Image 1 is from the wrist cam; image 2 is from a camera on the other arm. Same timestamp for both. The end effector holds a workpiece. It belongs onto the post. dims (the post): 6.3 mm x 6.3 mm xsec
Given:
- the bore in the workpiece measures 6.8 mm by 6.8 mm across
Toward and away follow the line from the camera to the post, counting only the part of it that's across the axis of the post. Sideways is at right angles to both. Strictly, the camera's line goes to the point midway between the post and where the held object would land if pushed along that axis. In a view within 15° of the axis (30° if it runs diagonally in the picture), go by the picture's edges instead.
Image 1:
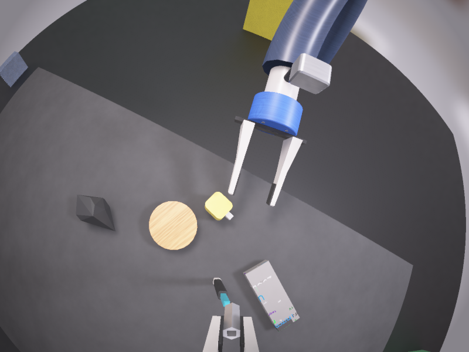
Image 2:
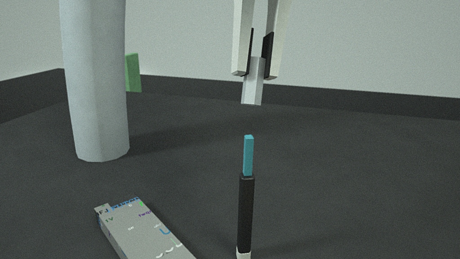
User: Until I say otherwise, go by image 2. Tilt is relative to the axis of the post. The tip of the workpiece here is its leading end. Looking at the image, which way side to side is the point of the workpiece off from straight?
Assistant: Left
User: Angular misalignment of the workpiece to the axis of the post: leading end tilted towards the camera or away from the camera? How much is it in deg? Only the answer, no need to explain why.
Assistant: 20° towards
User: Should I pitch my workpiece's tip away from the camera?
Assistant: Yes.
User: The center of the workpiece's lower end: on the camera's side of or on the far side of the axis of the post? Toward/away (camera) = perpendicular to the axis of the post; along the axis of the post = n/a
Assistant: camera's side
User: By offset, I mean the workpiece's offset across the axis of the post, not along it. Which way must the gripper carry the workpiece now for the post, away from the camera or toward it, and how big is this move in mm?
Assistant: Away from the camera, 4.7 mm.
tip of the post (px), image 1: [226, 304]
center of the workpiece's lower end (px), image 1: [232, 308]
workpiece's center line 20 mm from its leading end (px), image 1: [231, 322]
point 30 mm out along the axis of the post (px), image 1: [231, 314]
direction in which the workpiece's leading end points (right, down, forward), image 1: [0.02, 0.00, 1.00]
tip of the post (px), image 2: [249, 135]
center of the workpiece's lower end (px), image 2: [250, 105]
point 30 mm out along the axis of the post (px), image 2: [251, 97]
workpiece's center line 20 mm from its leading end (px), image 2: [253, 77]
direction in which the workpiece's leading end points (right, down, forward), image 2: [-0.11, 0.99, 0.04]
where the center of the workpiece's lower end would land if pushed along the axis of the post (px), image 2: [249, 138]
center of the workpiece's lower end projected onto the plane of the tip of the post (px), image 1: [228, 300]
